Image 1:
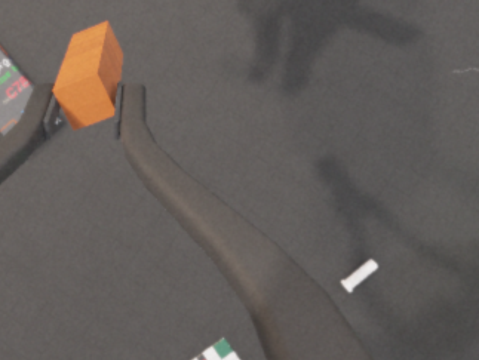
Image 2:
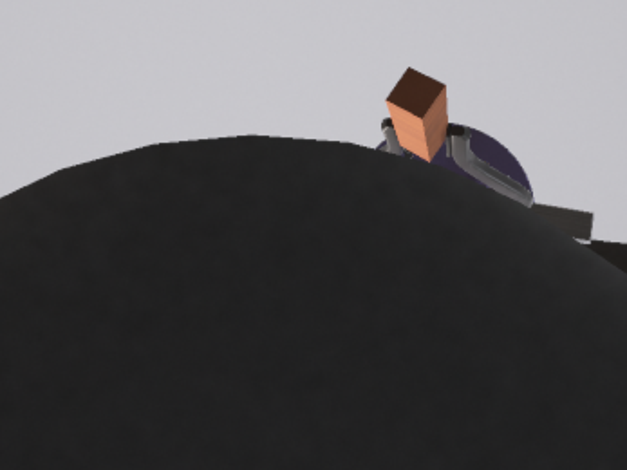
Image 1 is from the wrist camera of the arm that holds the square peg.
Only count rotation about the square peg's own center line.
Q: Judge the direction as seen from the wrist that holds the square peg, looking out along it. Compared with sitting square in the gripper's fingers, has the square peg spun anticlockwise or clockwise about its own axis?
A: Anticlockwise
